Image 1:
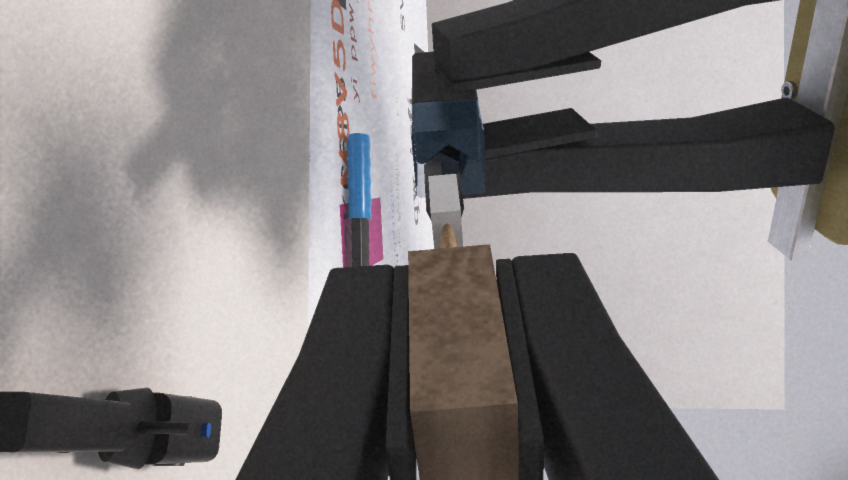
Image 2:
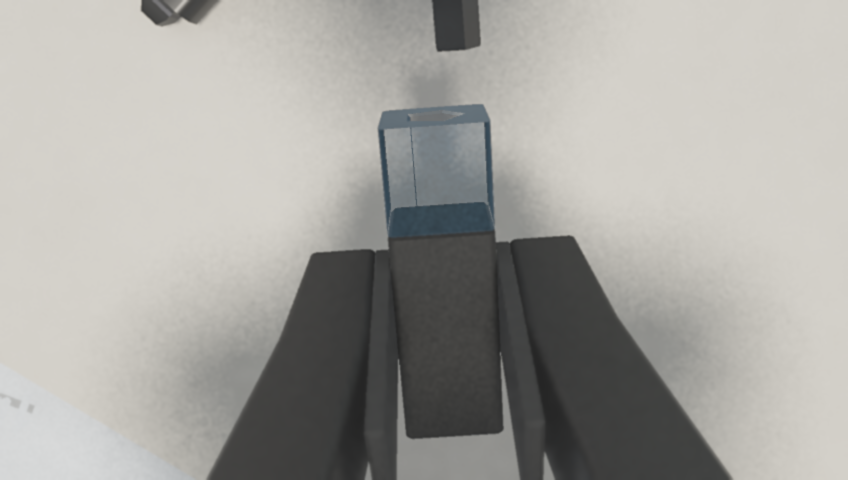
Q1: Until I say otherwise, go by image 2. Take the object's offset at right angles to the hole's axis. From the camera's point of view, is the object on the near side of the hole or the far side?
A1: The far side.
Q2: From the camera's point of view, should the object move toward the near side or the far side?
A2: Toward the near side.
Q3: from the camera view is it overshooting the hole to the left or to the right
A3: to the right
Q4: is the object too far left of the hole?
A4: no
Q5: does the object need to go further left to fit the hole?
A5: yes
